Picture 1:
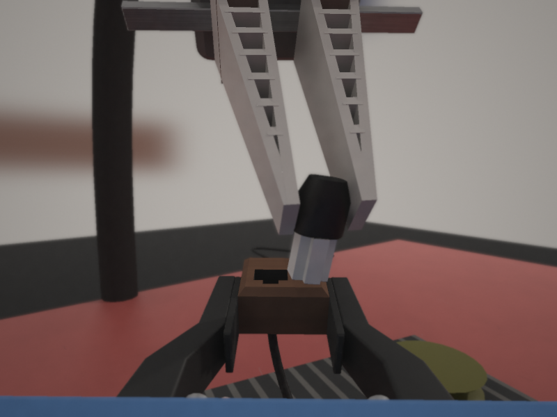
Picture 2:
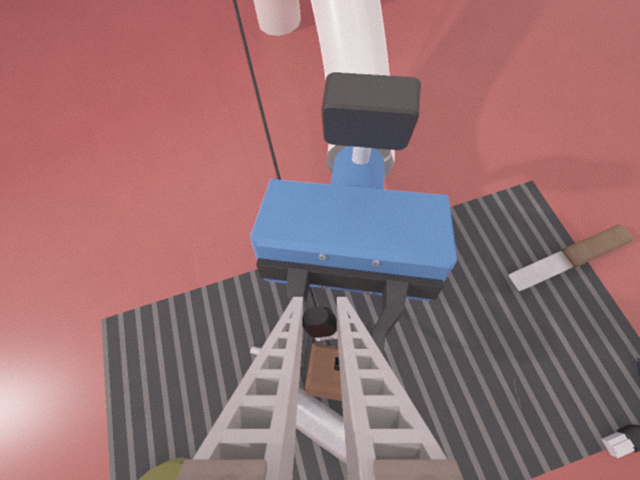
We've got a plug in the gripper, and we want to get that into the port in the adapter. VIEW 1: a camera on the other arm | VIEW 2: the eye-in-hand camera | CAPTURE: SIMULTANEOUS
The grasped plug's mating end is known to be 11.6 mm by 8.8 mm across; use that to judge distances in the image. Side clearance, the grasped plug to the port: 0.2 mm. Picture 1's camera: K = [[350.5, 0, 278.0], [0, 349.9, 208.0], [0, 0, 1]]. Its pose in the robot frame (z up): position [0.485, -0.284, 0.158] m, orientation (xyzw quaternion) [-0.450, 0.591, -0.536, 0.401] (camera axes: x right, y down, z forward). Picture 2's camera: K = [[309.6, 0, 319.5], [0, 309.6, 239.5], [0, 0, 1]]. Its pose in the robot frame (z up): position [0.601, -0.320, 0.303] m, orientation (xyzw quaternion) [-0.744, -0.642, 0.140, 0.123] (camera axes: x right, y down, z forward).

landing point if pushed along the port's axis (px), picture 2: (327, 338)
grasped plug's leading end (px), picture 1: (306, 276)
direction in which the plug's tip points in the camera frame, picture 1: [-0.17, 0.95, 0.25]
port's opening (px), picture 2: (345, 365)

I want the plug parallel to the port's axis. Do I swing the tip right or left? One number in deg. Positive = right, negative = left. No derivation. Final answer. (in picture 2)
-10
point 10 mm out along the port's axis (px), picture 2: (346, 359)

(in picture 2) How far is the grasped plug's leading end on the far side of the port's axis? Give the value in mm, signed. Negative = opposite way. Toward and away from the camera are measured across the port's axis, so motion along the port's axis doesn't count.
13.2

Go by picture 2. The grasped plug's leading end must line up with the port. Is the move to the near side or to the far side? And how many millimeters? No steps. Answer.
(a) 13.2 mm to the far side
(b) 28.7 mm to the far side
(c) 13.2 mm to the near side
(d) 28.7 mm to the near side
c

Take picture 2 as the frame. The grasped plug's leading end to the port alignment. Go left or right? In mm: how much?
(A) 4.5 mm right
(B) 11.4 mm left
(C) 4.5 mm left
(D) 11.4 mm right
D

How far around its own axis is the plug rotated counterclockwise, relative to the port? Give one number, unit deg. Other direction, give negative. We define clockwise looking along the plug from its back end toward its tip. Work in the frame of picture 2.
12

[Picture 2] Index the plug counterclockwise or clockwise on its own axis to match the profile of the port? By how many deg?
clockwise, 12°

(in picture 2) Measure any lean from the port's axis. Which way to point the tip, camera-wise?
Toward the camera.
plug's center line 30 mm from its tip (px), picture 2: (316, 317)
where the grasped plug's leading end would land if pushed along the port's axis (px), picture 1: (305, 296)
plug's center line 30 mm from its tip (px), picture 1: (326, 185)
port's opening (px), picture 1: (270, 274)
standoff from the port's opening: 7.9 mm
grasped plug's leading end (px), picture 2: (327, 333)
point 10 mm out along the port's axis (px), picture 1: (271, 250)

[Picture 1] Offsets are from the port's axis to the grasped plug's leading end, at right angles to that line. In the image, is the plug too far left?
No

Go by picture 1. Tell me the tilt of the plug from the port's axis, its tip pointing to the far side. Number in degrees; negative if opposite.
-7

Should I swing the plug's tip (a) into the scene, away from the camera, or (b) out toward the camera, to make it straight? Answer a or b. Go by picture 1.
a
